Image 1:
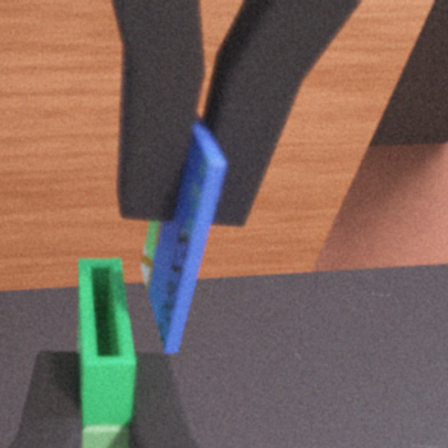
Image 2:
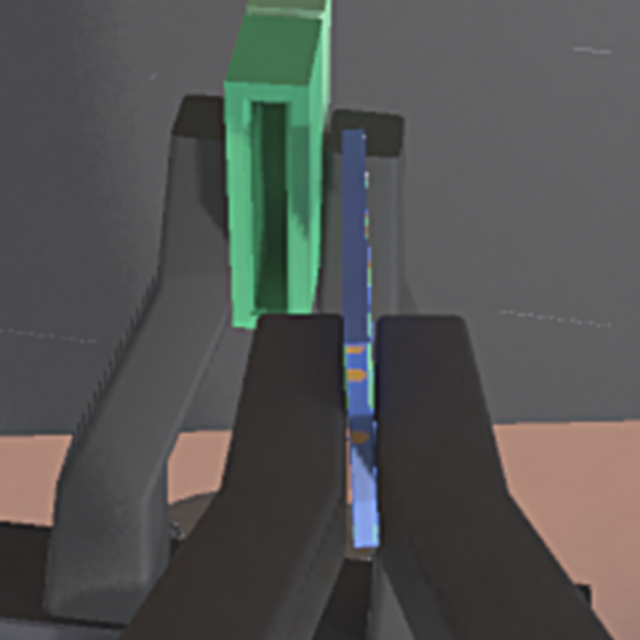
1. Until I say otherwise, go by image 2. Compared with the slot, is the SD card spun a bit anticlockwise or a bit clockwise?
anticlockwise
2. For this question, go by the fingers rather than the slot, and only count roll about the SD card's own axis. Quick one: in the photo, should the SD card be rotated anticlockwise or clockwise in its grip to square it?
It should be rotated clockwise in its grip.
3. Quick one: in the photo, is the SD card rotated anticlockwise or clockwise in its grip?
It's rotated anticlockwise in its grip.
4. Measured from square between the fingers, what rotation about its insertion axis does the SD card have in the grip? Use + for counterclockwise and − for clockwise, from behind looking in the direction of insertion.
4°
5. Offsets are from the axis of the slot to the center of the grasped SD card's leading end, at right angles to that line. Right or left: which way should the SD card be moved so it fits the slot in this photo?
left
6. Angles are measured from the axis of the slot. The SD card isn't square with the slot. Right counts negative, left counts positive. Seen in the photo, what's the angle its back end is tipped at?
-5°
